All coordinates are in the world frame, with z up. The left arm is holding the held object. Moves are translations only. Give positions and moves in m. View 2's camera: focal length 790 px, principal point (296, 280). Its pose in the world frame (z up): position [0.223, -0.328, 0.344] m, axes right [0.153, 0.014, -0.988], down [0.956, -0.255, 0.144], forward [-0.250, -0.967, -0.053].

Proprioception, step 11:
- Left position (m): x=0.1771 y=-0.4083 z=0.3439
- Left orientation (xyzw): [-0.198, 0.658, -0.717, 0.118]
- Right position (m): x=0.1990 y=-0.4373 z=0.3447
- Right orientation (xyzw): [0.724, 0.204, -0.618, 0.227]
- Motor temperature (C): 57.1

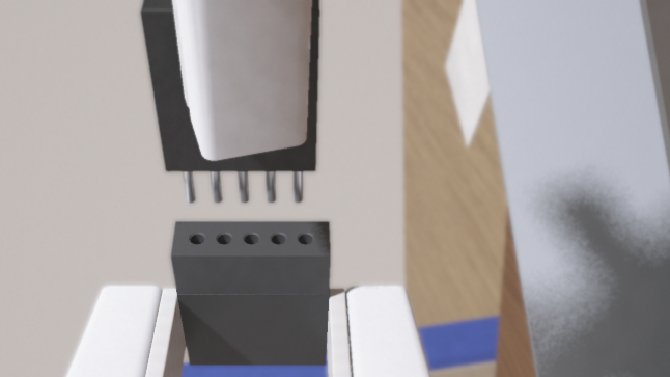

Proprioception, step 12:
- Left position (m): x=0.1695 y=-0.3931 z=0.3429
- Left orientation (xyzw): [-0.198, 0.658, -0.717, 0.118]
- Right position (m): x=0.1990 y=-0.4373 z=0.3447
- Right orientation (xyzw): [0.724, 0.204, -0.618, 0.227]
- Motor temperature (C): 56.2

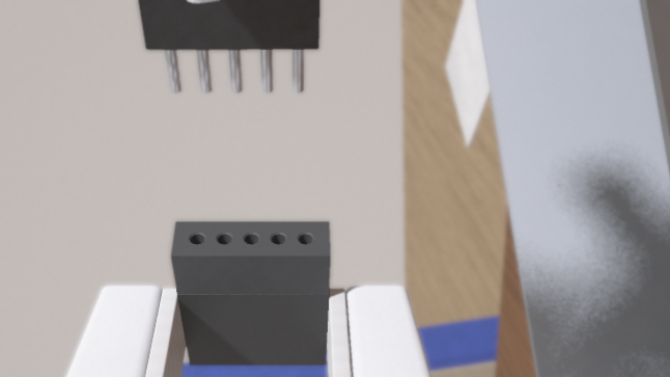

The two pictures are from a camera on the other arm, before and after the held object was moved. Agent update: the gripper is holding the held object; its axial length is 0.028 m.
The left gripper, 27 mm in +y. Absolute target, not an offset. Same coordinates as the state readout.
x=0.1695 y=-0.3661 z=0.3429
